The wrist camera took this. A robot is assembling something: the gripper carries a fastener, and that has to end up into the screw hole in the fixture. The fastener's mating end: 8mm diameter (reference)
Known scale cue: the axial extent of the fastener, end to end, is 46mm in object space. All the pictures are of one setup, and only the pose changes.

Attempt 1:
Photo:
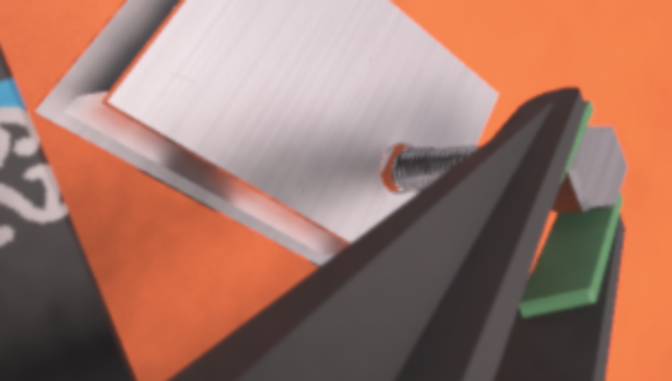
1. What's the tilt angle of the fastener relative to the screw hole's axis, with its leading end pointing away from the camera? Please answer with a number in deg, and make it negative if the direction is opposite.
0

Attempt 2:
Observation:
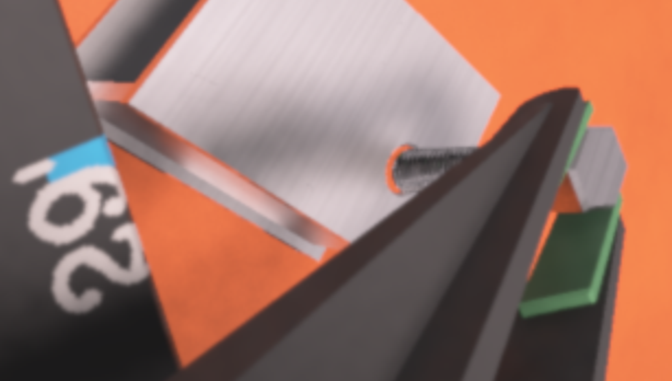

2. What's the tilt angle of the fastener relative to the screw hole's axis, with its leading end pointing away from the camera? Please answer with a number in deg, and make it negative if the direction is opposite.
5

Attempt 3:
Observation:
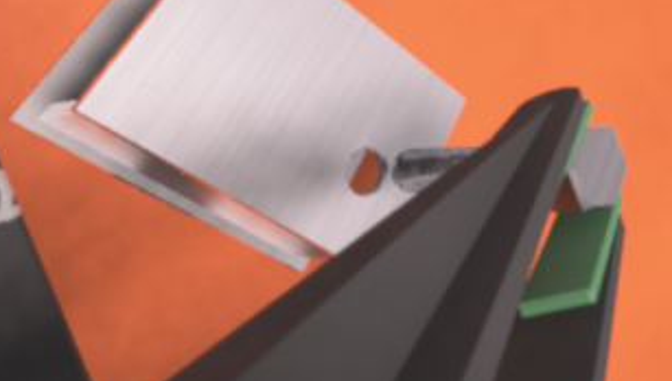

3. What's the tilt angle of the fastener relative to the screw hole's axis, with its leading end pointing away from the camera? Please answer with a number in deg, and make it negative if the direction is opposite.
0

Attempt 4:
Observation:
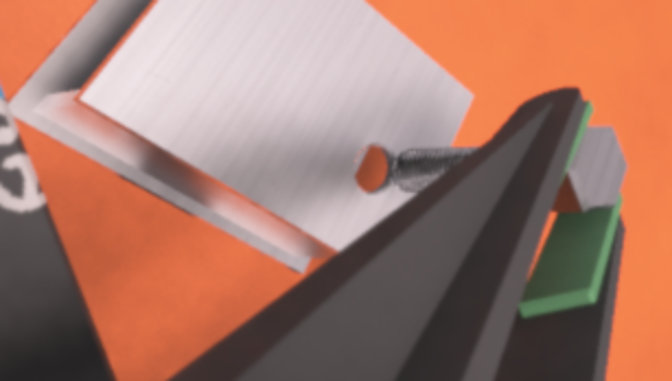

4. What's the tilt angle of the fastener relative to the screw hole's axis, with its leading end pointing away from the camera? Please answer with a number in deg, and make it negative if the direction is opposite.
2

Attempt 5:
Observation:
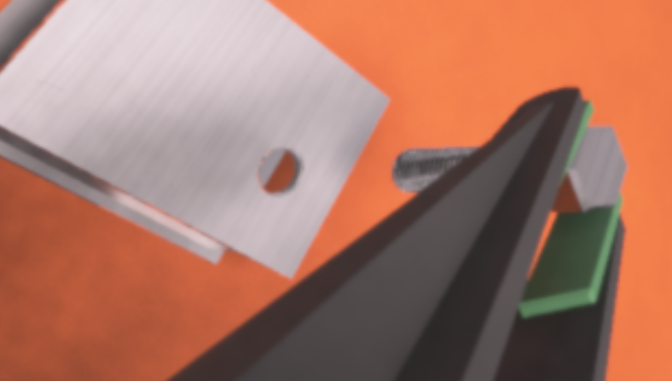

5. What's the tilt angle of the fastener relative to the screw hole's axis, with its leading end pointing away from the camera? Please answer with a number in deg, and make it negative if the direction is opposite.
2

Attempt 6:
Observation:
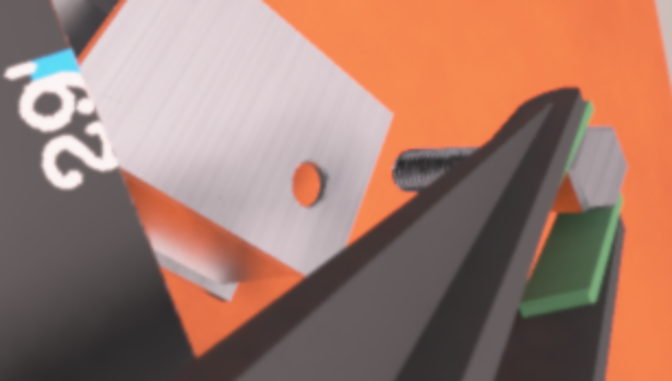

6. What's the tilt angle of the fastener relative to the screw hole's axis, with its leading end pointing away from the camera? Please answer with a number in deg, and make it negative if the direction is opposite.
13

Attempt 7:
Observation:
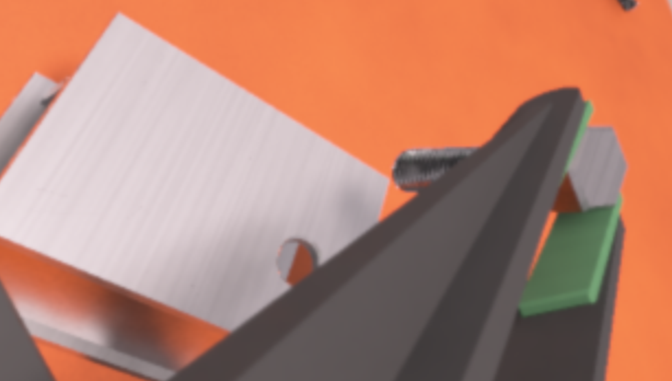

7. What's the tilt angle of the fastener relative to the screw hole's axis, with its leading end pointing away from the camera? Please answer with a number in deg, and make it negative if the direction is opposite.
11

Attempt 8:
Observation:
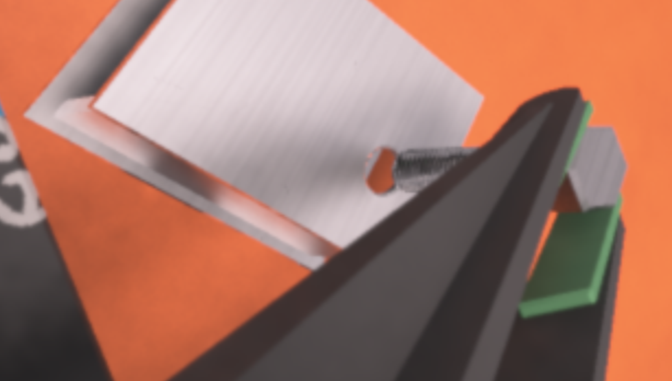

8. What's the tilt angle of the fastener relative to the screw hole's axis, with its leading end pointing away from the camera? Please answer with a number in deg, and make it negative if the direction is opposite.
0
